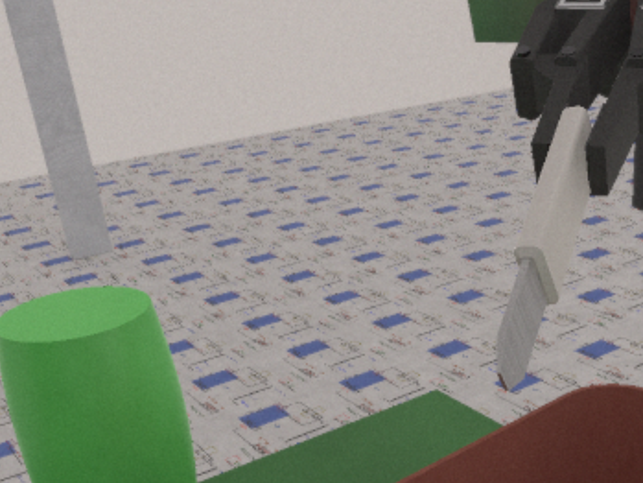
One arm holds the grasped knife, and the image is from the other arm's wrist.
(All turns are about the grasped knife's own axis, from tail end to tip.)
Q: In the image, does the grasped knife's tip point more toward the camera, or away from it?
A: Toward
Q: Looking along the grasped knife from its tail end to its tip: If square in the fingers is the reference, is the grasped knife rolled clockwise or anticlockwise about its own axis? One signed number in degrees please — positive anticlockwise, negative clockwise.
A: -9
